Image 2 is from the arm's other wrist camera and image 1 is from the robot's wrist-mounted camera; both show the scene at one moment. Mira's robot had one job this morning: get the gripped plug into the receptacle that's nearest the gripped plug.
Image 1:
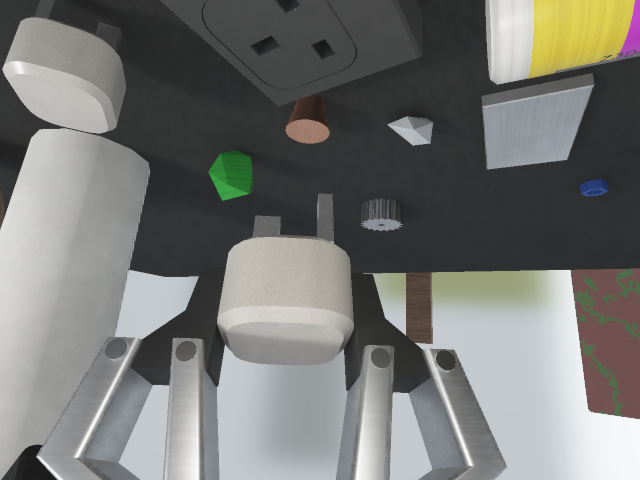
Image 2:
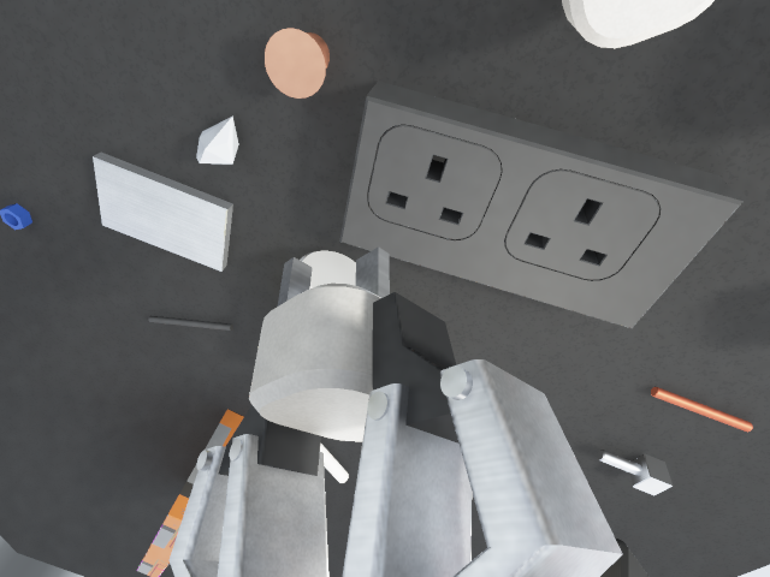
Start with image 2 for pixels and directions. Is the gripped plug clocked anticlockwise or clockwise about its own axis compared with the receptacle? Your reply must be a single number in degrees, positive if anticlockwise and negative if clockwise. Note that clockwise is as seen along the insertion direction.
-36.1
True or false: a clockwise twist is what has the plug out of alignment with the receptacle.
True
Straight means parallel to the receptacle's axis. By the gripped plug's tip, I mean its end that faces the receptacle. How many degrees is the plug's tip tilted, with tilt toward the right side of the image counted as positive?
-14.9°
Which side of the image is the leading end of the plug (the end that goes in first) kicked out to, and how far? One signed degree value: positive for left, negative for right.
14.9°
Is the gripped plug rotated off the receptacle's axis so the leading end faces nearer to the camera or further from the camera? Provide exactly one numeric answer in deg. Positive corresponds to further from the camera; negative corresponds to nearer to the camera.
-13.3
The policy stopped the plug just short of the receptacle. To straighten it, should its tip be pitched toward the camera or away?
Its tip should be pitched away from the camera.
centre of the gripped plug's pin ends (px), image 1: [291, 219]
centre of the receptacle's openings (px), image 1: [282, 38]
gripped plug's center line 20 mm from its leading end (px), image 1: [288, 274]
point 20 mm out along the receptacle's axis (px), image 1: [276, 89]
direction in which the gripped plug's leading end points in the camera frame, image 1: [0.02, -0.81, 0.58]
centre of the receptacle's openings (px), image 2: [430, 186]
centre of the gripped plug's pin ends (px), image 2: [352, 267]
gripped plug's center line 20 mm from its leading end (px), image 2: [349, 333]
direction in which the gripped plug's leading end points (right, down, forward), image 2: [0.02, -0.81, 0.58]
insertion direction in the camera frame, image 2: [0.22, -0.60, 0.77]
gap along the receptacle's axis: 59.1 mm
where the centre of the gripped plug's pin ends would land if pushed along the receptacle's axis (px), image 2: [392, 174]
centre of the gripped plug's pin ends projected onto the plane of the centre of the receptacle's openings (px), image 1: [306, 67]
